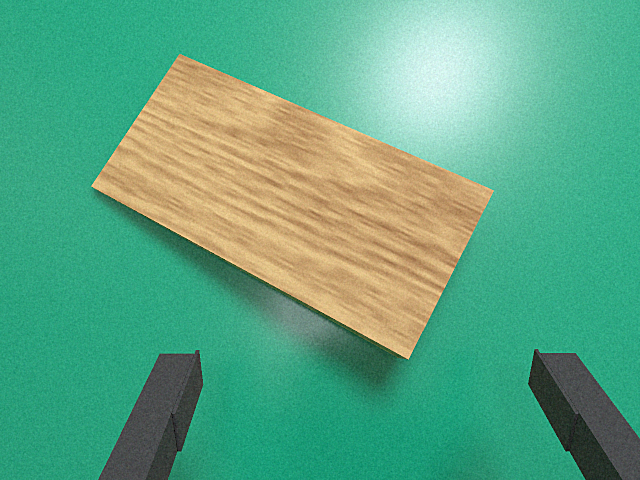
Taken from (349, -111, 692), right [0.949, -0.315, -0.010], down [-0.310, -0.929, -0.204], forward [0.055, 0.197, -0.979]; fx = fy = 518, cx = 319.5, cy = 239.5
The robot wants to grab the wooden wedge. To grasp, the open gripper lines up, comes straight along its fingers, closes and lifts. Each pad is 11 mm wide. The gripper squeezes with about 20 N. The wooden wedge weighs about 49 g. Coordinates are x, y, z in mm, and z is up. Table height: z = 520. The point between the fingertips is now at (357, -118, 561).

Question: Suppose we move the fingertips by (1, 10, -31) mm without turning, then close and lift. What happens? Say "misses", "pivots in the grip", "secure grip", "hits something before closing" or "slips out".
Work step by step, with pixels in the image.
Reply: Open fingertips: (220, 329) and (482, 328)
Their height above the table: 10 mm
Way in: clear.
The fingers overlap it by 14 mm from their tips.
They meet a corner or a slope.
That's too steep for friction to hold.
Answer: slips out
